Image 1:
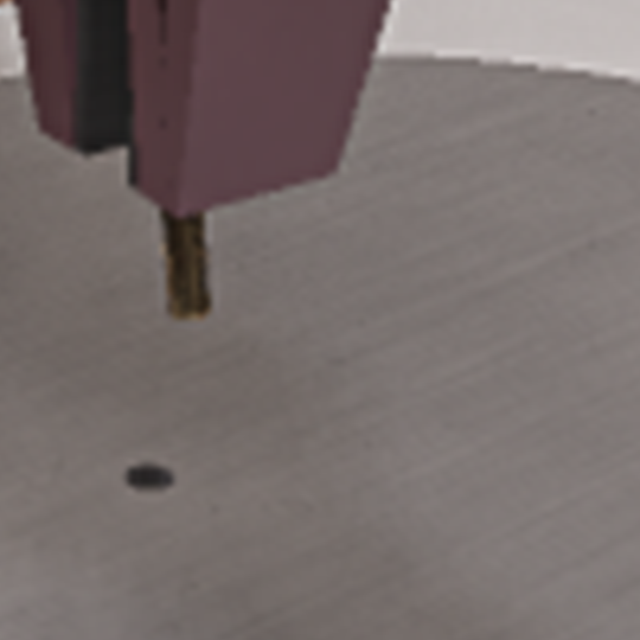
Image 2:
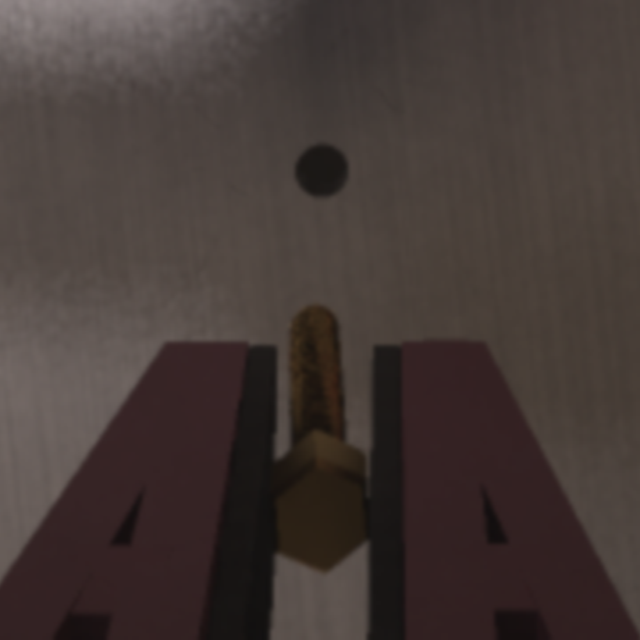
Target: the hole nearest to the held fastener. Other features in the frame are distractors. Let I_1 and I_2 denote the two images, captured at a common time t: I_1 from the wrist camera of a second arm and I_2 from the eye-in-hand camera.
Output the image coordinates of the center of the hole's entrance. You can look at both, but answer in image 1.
(149, 477)
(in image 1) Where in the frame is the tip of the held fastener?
(190, 312)
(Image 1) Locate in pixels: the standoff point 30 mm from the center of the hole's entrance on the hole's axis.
(164, 79)
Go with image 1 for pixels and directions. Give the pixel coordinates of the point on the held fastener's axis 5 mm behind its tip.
(184, 246)
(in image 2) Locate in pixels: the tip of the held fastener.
(314, 329)
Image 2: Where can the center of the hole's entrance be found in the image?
(321, 171)
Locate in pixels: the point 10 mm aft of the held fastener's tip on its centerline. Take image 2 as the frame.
(317, 432)
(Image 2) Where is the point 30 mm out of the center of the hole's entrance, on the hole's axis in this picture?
(293, 504)
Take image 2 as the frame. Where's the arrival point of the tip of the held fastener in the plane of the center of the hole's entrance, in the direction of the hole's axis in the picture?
(323, 216)
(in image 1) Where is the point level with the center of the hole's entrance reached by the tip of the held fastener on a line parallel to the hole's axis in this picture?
(183, 465)
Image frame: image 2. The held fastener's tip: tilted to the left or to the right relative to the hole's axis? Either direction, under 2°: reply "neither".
left
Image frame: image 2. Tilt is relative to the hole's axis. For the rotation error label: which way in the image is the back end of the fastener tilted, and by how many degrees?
Right, 3°
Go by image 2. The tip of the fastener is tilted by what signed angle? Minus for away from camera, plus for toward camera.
-5°
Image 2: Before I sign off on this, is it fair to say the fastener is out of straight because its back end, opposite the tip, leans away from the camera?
No
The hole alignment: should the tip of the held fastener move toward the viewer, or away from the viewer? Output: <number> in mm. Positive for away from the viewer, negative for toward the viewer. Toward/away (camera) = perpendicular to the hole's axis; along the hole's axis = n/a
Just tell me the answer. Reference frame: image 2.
-3
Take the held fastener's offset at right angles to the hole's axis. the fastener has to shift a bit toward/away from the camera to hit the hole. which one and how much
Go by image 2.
toward, 3 mm
